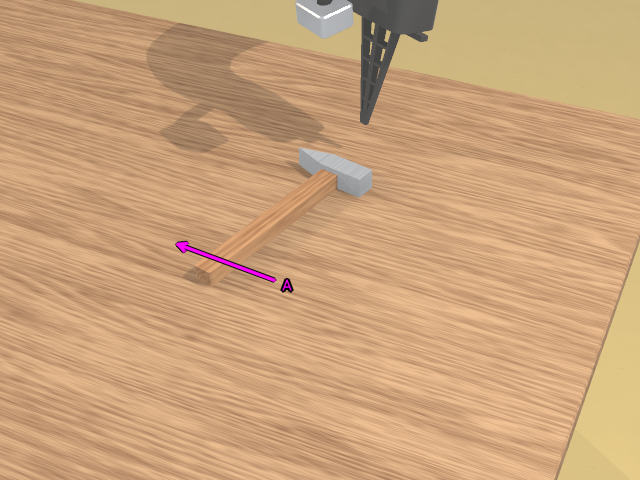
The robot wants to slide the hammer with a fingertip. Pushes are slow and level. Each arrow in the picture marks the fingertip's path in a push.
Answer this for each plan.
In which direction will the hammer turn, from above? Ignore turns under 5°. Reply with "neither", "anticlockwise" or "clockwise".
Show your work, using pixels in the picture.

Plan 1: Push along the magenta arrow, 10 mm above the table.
Center of mass: (329, 178)
Path: (274, 280) to (177, 244)
Looking along the push, its line passes 162 mm left of the center of mass.
Pushing on the left turns it clockwise.
Answer: clockwise
